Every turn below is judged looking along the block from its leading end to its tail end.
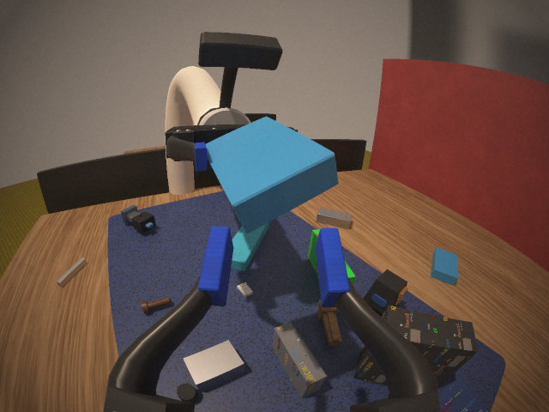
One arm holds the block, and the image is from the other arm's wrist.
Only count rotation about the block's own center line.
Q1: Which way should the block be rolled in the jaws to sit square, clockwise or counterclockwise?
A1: clockwise
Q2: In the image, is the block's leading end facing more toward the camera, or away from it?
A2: toward
